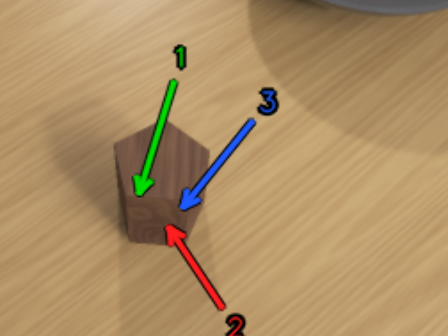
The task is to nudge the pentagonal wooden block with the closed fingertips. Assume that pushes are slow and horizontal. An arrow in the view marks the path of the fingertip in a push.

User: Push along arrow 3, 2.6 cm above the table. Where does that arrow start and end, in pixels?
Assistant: From (251, 121) to (183, 206)

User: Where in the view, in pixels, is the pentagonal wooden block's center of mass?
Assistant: (160, 186)

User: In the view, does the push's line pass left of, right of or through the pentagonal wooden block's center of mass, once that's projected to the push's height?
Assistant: Right of it

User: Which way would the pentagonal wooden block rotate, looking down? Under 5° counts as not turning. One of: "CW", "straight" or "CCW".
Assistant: CW
